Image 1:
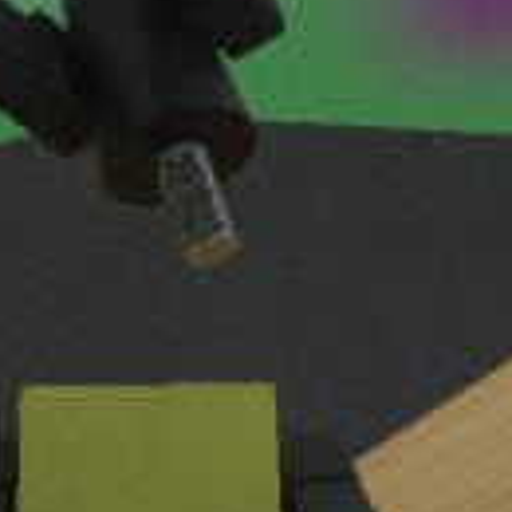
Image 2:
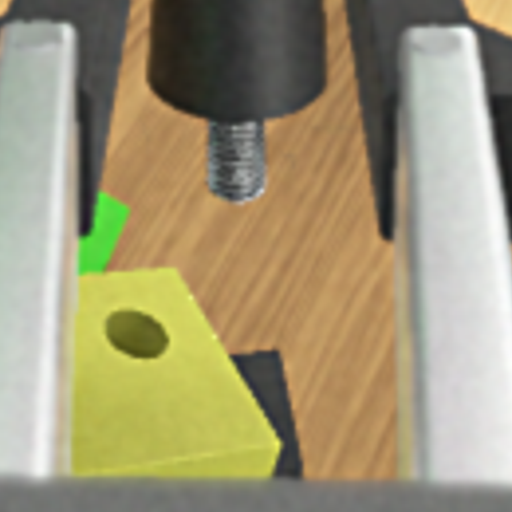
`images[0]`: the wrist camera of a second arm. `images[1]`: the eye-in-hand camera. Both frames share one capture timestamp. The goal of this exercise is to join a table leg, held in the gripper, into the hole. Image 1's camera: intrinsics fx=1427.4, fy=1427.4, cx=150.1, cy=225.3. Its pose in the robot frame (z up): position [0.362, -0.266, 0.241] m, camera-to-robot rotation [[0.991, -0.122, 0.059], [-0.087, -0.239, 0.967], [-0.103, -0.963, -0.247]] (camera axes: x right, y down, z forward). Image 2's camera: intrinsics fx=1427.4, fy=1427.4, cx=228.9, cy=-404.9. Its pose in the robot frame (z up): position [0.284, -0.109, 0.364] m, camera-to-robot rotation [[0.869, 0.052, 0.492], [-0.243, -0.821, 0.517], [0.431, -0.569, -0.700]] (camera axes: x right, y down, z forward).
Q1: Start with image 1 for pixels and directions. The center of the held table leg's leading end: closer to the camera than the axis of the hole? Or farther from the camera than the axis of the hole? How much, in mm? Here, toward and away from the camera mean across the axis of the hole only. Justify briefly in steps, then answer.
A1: Image 1: tip at (212, 252), hole at (173, 430)
Image 2: tip at (236, 186), hole at (136, 333)
Let g be the gap along the axis, d the offset away from image 1's camera, and s the offset to the right in image 1
s ≈ 6.1 mm
In image 1 it looks 24.4 mm out along the axis: 0.96 g - 0.27 d = 24.4
In image 2 it looks 20.6 mm out along the axis: 0.8 g + 0.49 d + 0.35 s = 20.6
Solving: g = 24.7 mm, d = -2.6 mm
=> Closer, 2.6 mm

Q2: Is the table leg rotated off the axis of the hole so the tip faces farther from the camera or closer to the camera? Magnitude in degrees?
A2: Closer, 7°
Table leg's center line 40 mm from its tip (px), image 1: (136, 36)
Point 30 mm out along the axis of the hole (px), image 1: (168, 225)
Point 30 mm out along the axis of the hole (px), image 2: (200, 139)
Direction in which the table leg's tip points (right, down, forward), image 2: [-0.01, 0.98, 0.19]
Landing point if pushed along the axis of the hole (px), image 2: (182, 344)
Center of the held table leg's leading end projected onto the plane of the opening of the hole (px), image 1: (218, 424)

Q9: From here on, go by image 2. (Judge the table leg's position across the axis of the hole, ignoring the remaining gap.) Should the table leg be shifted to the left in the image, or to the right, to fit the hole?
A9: It should be shifted to the left.

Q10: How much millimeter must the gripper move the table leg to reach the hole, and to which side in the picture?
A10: 6.3 mm to the left
